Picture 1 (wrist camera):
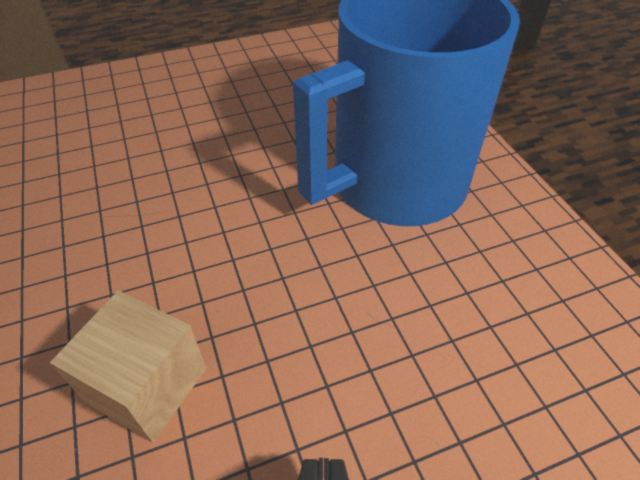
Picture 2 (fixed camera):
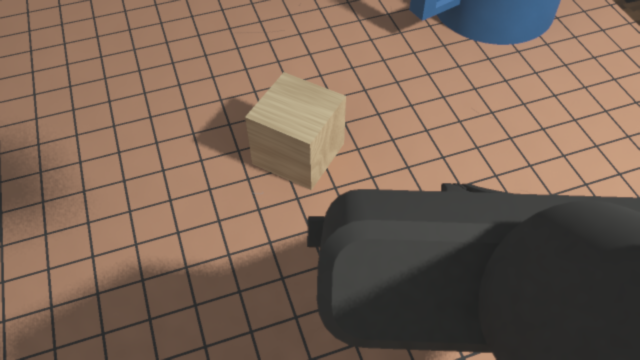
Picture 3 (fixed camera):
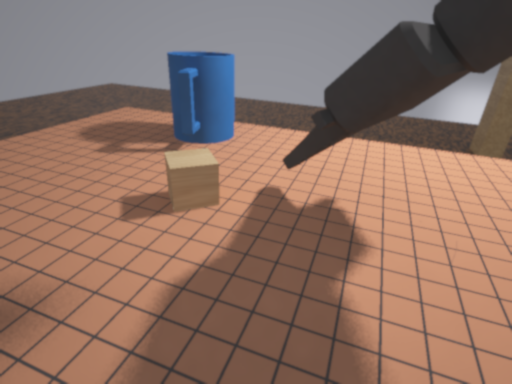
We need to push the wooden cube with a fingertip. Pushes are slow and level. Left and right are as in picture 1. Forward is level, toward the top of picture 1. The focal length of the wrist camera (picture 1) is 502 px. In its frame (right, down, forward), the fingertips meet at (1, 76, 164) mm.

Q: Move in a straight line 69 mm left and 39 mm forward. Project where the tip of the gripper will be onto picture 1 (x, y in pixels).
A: (139, 363)

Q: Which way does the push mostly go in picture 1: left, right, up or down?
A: left

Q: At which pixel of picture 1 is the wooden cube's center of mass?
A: (135, 365)

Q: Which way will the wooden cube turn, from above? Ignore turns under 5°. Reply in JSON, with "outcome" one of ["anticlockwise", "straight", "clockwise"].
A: {"outcome": "straight"}
